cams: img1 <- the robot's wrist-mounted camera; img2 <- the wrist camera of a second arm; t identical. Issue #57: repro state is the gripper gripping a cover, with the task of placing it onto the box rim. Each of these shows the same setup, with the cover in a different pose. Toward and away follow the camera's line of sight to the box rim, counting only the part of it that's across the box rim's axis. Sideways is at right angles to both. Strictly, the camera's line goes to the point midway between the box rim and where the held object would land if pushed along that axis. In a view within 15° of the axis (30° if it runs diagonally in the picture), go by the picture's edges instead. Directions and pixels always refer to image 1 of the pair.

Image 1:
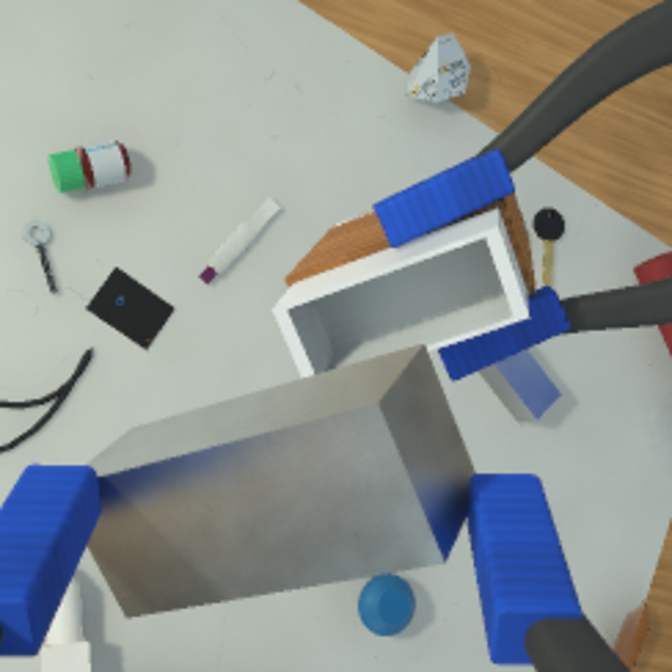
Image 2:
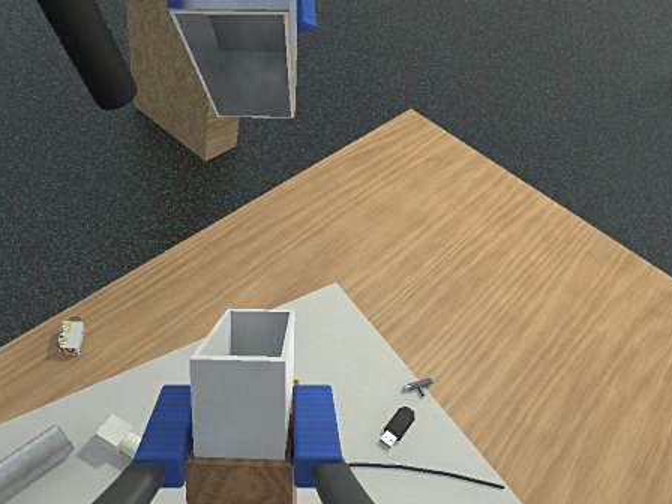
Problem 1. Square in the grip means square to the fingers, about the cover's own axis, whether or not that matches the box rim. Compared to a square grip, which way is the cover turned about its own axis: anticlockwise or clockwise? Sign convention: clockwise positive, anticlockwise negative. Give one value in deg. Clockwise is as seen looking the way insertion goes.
-25

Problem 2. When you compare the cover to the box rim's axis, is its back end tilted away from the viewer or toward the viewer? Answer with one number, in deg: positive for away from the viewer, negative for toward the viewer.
8

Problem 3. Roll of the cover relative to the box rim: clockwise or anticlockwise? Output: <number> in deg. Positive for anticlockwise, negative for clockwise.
1

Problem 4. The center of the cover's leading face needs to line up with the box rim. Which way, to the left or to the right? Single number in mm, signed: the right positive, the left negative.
7
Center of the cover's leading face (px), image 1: [296, 454]

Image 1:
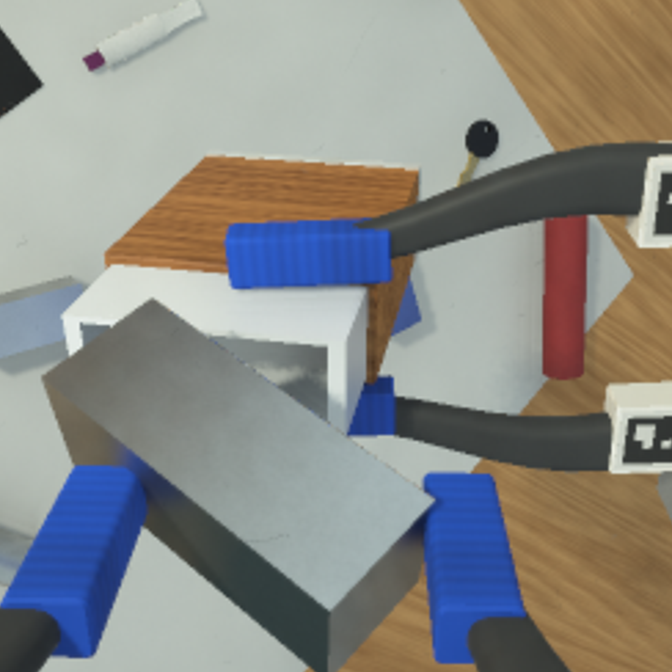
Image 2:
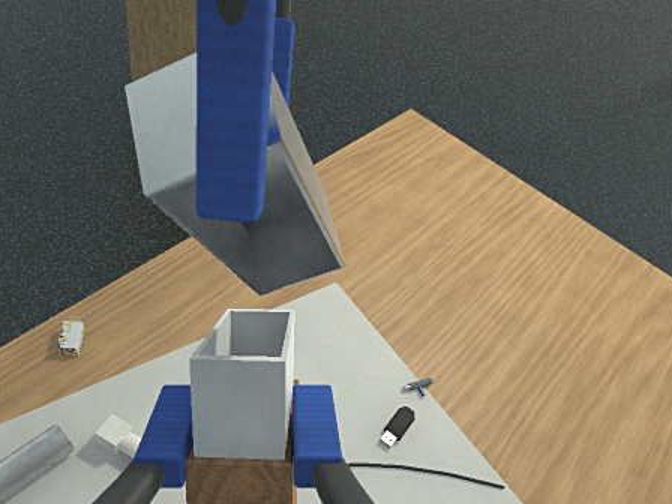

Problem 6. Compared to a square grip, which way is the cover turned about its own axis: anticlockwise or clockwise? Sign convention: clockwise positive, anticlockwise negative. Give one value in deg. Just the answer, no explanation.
2

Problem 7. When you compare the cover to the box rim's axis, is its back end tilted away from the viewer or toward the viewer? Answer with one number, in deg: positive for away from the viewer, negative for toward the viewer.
29

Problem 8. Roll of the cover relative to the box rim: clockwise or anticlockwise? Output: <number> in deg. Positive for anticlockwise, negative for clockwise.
-11

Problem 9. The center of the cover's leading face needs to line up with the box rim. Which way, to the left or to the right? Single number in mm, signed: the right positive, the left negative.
-17
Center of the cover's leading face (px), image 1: [286, 437]

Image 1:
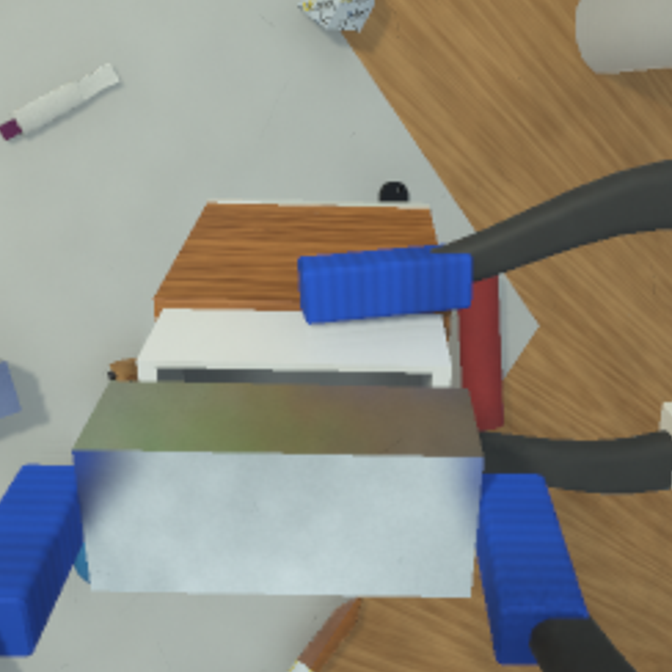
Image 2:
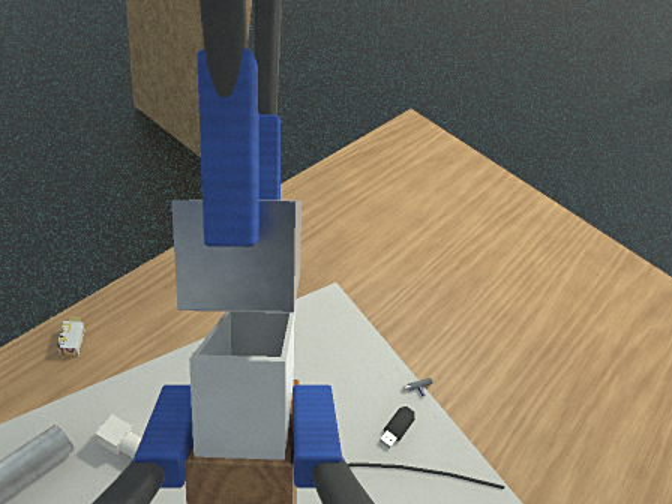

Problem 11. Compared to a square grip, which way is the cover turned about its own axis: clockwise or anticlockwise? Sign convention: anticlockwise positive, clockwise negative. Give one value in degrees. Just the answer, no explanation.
0

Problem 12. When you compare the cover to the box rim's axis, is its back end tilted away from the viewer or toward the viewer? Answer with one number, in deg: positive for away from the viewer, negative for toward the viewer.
0

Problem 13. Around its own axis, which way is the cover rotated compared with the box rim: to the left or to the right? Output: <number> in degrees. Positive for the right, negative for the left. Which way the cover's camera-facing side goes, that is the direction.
0

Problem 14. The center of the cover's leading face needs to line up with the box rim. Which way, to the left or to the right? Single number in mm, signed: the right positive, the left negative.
0
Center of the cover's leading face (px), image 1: [290, 450]
